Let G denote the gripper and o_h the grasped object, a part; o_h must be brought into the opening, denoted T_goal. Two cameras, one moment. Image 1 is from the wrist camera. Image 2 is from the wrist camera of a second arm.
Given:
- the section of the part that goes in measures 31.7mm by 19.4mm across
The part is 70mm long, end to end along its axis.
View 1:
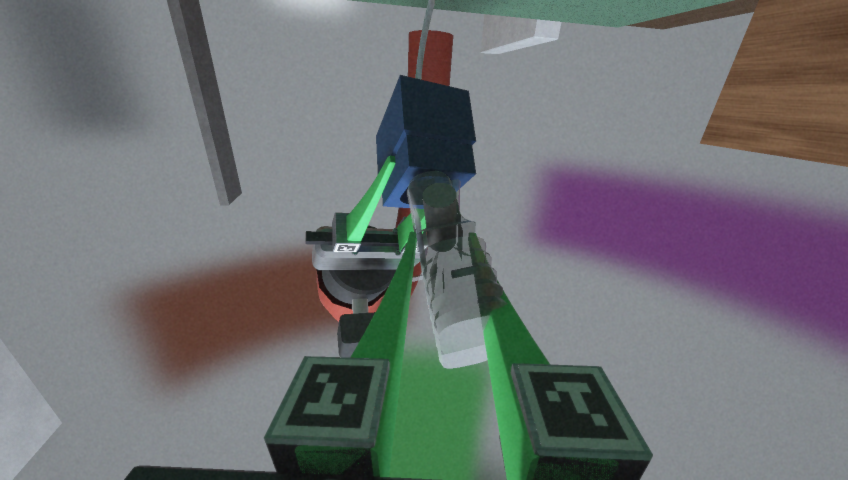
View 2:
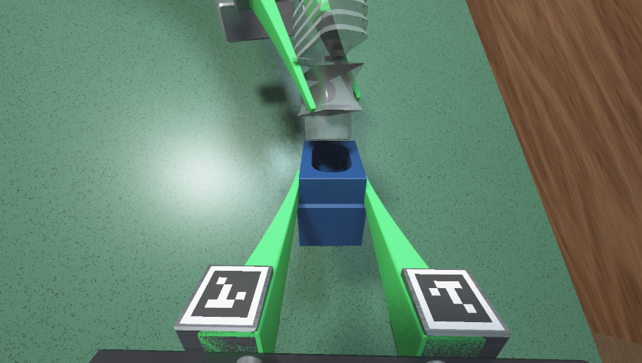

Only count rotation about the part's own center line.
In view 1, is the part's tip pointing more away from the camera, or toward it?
away

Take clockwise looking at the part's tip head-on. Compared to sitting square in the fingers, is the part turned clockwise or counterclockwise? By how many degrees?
4 deg clockwise
